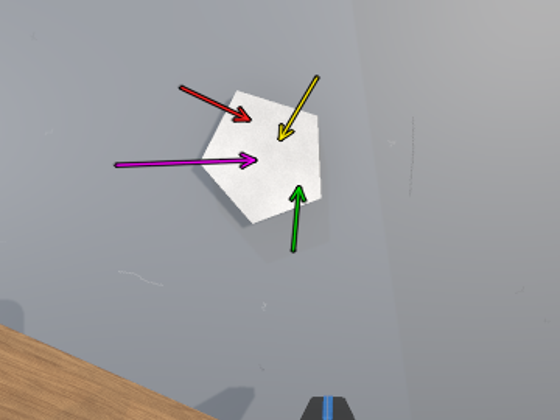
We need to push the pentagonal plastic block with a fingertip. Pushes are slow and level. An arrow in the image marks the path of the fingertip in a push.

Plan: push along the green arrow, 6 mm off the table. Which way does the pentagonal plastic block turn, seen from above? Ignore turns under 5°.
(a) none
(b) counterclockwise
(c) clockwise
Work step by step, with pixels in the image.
The push goes from (293, 250) to (299, 187).
In the image, it goes mostly up.
The center of mass is at (267, 159).
The push's line passes right of the center of mass.
Pushing up, right of the center of mass, turns it counterclockwise.
Answer: b
